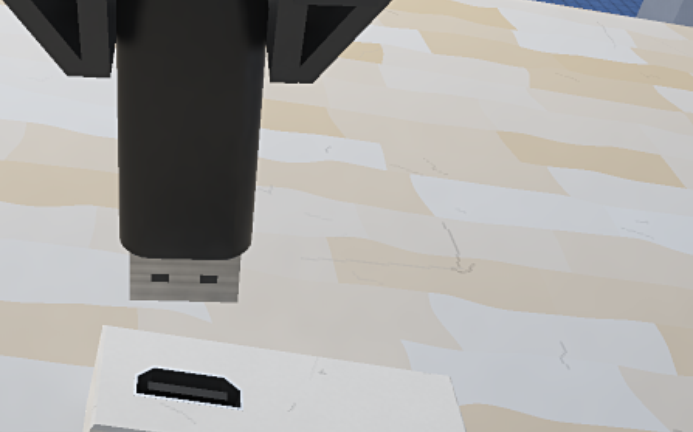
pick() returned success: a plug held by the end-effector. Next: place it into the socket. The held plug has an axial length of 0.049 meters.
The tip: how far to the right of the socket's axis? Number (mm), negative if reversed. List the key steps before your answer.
Tip at [184, 290], socket at [188, 386]
Gap along the axis ≈ 16.4 mm
Pushed straight in, it lands at [161, 379]
Its miss has a component of 28.0 px left
Scale that way ≈ 7.22 px/mm
Offset = 28.0 / 7.22 = 3.9 mm
Final answer: -3.9
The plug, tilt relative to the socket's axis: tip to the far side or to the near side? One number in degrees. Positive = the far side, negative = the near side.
5
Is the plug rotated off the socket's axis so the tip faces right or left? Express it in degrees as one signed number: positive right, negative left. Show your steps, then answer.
Tip at [184, 290]
30 mm back along its center line: [189, 102]
If it were straight, that would be at [232, 97]
The difference has a component of 39.1 px left
At about 8.54 px/mm, that's 39.1 / 8.54 = 4.6 mm
Its back end leans asin(4.6 / 30) = 9° that way, so its tip points right
Final answer: 9
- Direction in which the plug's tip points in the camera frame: [-0.03, 0.86, 0.51]
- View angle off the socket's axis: 44 degrees
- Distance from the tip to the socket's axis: 3.9 mm
